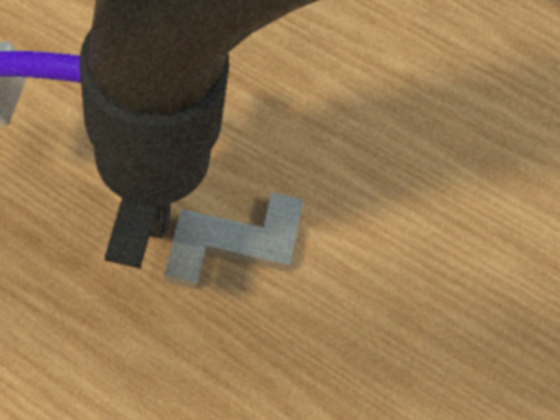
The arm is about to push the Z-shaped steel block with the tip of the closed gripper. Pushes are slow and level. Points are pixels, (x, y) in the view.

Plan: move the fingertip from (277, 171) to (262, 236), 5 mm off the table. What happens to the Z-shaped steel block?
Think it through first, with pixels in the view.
In the view, it goes mostly down.
The center of mass is at (234, 240).
The push's line passes right of the center of mass.
Pushing down, right of the center of mass, turns it clockwise.
Answer: It slides, and turns clockwise by about 25° (seen from above).
